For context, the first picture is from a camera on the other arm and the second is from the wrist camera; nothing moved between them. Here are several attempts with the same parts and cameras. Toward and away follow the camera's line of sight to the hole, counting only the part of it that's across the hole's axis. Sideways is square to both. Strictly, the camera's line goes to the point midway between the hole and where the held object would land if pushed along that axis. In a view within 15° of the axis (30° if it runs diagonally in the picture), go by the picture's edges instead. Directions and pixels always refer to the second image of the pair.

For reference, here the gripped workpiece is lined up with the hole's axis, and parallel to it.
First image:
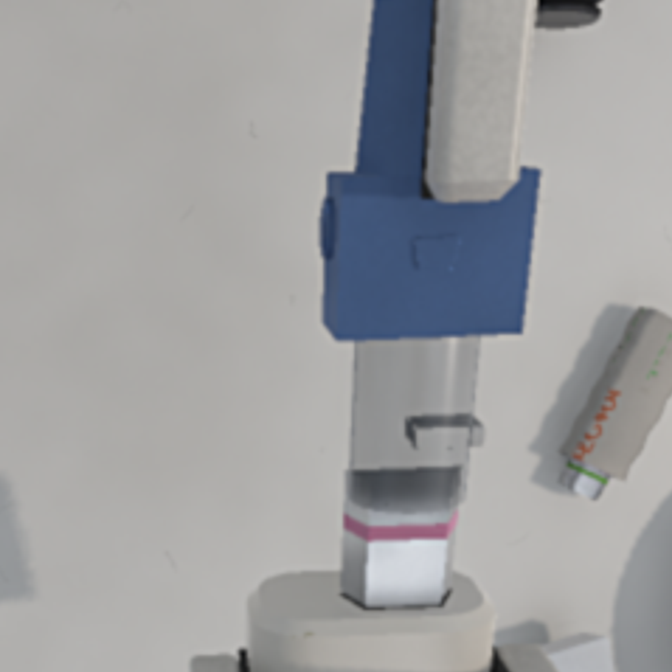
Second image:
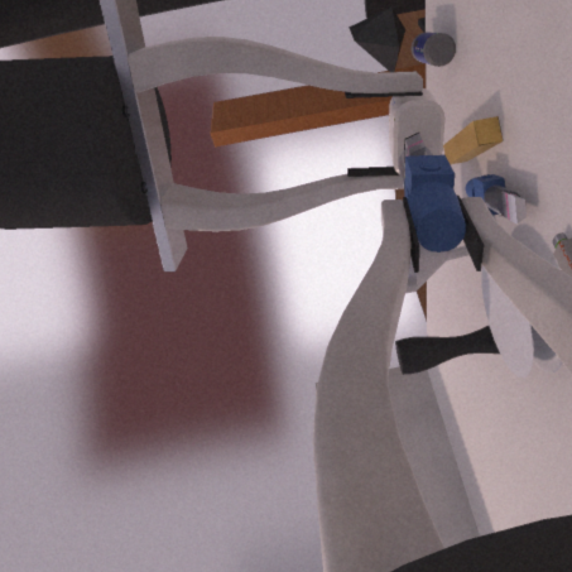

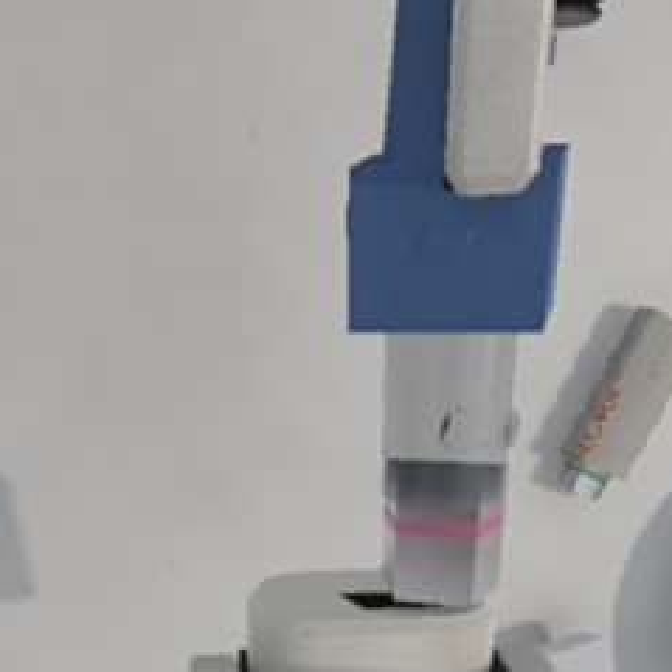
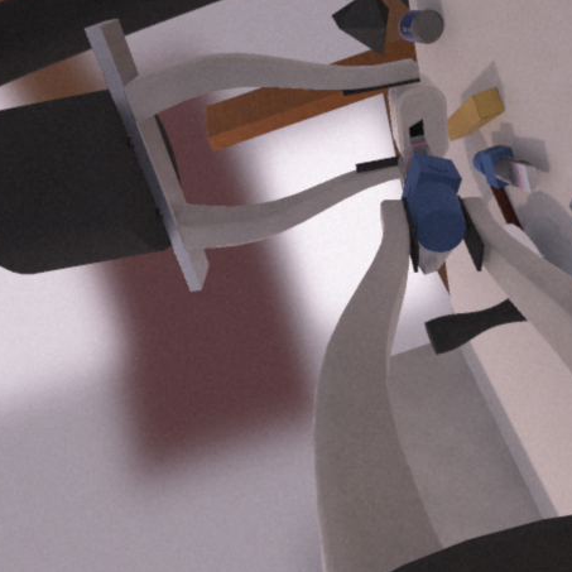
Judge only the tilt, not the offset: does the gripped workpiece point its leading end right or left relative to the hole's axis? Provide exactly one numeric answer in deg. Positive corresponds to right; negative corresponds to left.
1.9
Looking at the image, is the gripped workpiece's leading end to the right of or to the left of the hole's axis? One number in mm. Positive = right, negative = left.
-4.4
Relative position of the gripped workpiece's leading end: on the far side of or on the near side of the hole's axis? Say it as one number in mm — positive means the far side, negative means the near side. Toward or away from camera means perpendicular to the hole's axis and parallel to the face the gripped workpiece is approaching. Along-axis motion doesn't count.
3.0
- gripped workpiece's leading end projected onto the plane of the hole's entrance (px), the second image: [410, 149]
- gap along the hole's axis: 1.9 mm
